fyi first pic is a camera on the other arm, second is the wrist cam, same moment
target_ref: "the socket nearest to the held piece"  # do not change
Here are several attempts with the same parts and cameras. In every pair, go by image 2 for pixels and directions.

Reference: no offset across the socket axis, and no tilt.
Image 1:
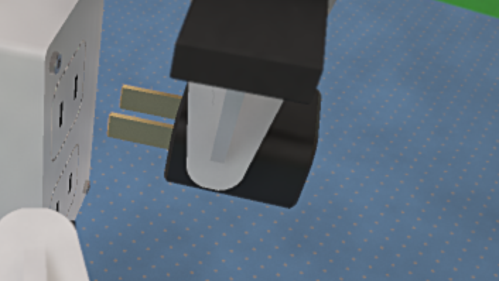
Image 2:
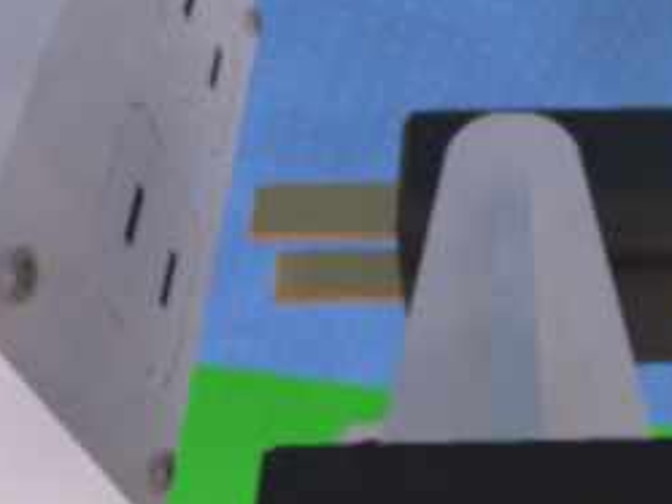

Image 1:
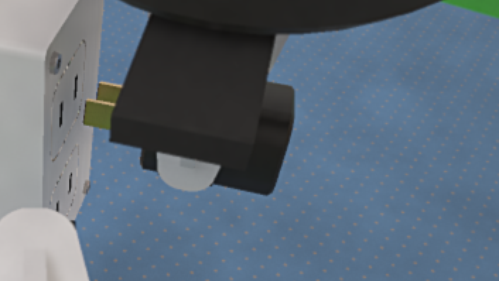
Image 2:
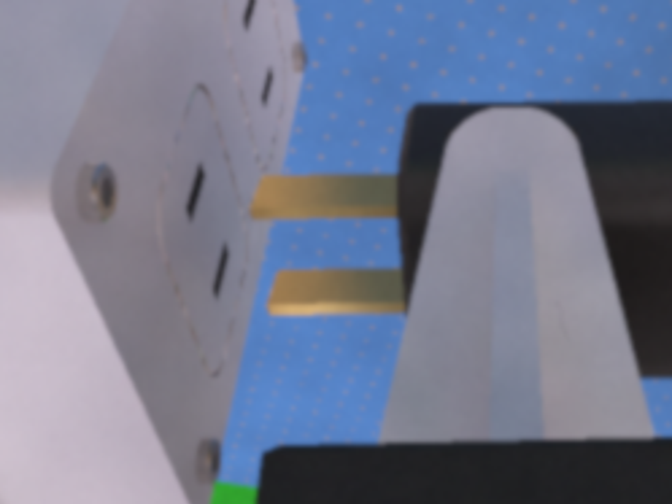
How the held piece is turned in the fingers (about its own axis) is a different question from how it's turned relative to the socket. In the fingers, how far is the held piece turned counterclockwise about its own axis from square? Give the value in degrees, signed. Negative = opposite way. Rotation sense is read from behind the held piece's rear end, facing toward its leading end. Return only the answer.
-21
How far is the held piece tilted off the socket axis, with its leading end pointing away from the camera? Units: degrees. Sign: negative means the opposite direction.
0
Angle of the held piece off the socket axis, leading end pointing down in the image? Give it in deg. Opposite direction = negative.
0
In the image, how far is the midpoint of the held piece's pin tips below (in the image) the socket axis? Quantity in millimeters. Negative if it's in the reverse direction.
2
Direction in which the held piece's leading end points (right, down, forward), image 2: [-1.00, 0.01, -0.02]
